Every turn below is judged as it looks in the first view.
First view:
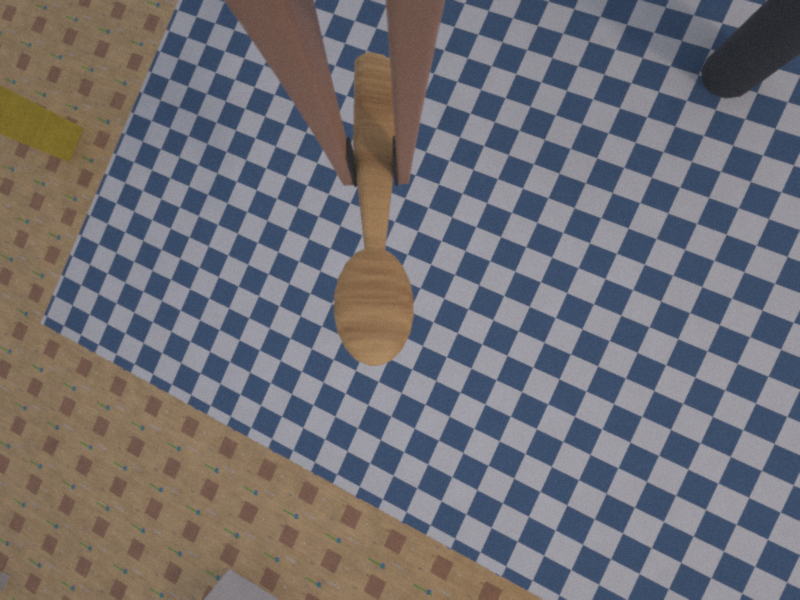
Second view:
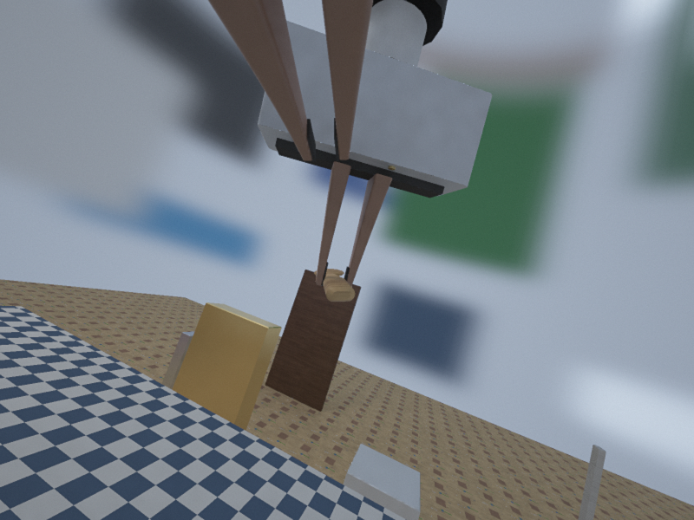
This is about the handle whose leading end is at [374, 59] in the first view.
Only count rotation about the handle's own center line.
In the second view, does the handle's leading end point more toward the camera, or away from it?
Toward
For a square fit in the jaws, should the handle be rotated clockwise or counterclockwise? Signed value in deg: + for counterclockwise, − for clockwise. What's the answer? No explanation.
14
